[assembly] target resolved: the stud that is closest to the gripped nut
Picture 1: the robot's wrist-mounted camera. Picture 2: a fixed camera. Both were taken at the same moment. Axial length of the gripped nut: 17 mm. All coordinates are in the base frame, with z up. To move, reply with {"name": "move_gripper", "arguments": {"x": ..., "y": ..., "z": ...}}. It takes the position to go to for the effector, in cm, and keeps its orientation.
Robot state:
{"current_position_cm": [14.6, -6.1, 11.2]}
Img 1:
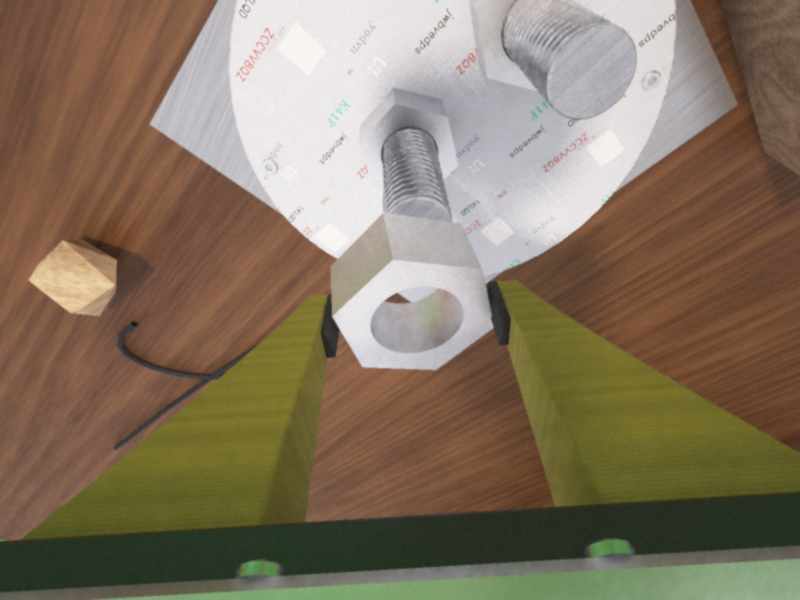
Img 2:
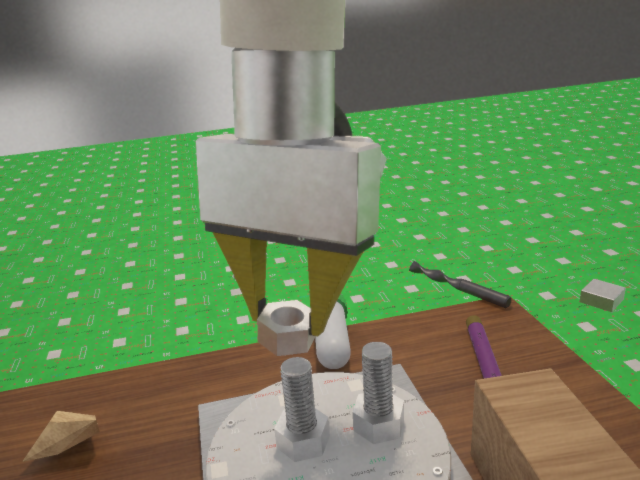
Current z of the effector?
11.2 cm
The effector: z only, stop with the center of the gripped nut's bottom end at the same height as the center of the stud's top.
{"name": "move_gripper", "arguments": {"x": 14.6, "y": -6.1, "z": 9.3}}
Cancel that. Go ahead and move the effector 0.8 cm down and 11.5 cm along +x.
{"name": "move_gripper", "arguments": {"x": 26.1, "y": -6.1, "z": 10.4}}
